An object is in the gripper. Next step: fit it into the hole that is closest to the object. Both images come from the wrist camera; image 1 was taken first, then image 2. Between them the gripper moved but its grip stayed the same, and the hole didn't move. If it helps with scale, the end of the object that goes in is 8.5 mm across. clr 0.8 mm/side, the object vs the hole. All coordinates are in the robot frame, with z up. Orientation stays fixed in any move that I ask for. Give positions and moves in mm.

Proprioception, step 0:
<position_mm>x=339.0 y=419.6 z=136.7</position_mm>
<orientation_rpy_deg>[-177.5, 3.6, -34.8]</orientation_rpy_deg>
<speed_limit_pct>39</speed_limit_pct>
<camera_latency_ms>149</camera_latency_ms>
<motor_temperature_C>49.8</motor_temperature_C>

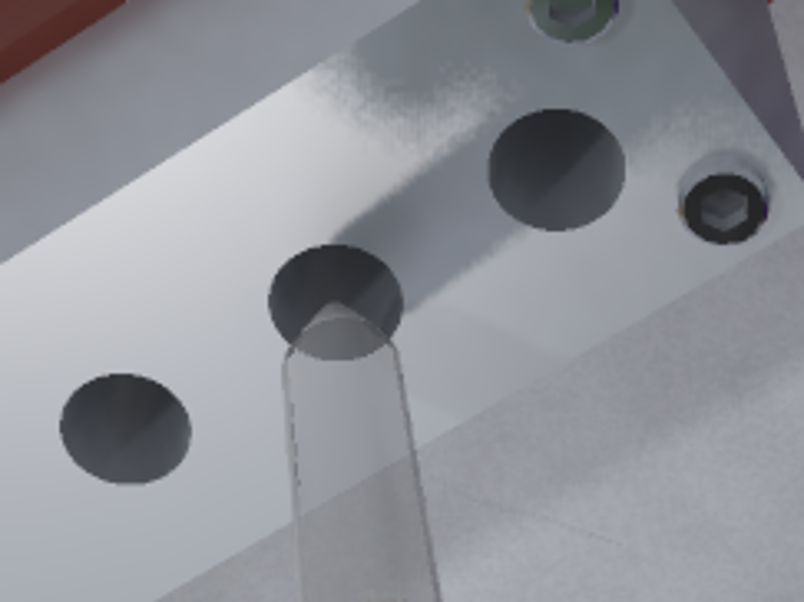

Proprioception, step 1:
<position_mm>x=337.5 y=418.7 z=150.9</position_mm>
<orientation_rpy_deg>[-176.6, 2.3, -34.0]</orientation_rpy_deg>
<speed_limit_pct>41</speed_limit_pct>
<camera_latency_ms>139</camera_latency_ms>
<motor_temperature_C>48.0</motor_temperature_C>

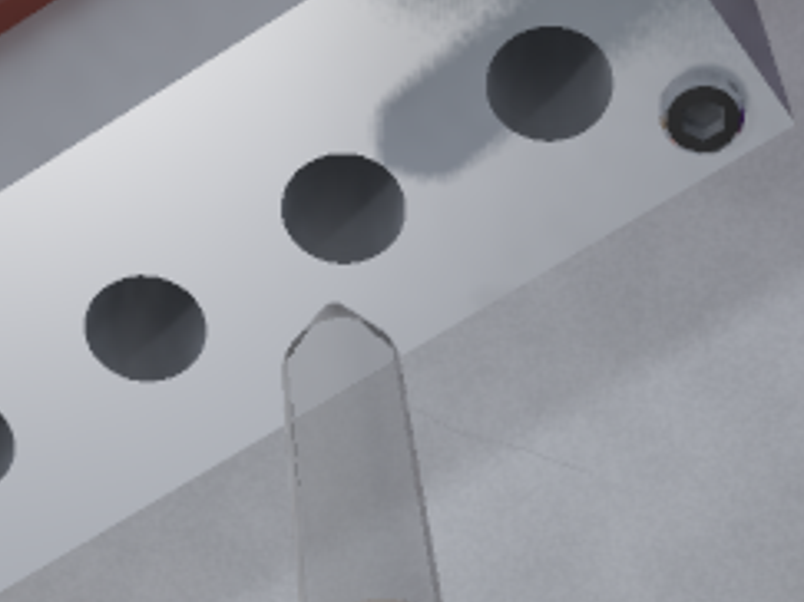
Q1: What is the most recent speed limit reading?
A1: 41%
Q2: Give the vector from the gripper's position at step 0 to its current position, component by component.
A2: x=-1.5 y=-0.9 z=14.2
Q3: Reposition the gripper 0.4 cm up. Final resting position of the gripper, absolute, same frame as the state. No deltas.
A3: x=337.5 y=418.7 z=154.9
